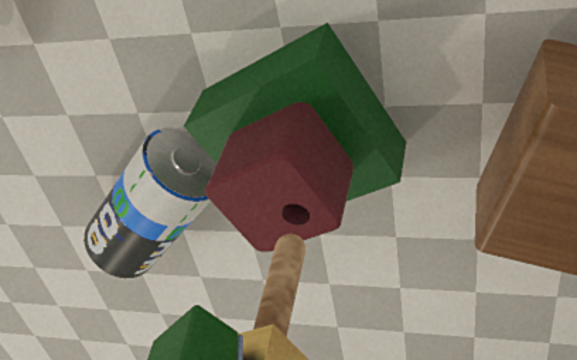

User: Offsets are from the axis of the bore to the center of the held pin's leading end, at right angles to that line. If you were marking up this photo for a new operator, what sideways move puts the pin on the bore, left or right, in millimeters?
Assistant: Left, 1.0 mm
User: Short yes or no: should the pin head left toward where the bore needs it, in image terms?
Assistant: Yes
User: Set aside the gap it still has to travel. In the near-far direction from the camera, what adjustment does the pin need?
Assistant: Move it farther from the camera.
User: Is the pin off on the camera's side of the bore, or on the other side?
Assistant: the camera's side
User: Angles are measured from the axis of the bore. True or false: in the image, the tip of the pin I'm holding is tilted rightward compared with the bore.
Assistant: False
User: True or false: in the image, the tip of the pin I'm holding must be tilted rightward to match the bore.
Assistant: True
